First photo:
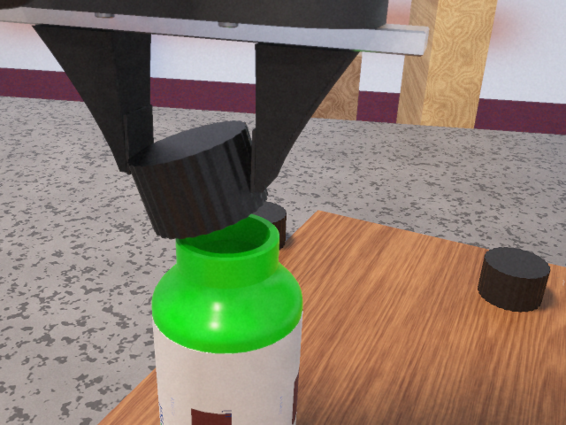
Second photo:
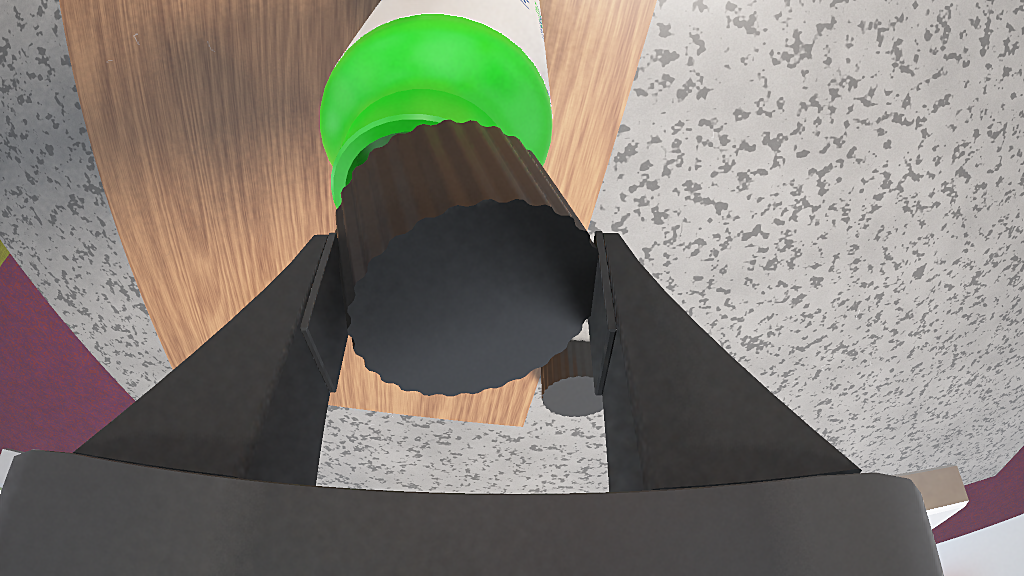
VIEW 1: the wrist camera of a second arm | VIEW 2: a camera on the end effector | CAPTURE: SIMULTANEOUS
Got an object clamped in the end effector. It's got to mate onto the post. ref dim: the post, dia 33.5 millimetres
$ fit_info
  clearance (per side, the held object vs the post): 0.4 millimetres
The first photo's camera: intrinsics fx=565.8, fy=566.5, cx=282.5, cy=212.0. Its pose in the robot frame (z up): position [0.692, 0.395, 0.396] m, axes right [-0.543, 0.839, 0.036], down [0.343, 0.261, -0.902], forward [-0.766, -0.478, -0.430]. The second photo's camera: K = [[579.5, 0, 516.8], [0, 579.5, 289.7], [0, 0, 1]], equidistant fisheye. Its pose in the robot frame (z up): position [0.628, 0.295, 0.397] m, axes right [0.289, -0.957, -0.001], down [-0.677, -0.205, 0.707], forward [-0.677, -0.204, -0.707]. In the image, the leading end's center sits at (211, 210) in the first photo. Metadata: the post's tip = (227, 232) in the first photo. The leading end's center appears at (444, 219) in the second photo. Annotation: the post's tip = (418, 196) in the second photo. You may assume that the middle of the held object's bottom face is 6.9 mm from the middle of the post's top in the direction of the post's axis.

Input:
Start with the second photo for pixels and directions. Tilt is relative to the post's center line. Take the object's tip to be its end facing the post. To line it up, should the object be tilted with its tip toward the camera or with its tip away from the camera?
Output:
Tilt it 6° with its tip toward the camera.
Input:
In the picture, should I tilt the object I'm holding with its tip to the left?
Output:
No
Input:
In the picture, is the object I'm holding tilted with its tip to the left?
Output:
Yes
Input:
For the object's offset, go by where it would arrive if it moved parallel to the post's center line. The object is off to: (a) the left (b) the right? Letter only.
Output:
b
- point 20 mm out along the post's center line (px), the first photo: (227, 175)
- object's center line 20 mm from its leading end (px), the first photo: (190, 152)
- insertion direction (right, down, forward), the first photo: [-0.04, 0.90, 0.43]
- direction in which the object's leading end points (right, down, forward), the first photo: [0.27, 0.89, 0.36]
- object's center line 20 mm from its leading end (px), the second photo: (474, 296)
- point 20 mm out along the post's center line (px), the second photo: (402, 271)
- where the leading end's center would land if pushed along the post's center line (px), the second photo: (448, 196)
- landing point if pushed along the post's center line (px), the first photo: (211, 229)
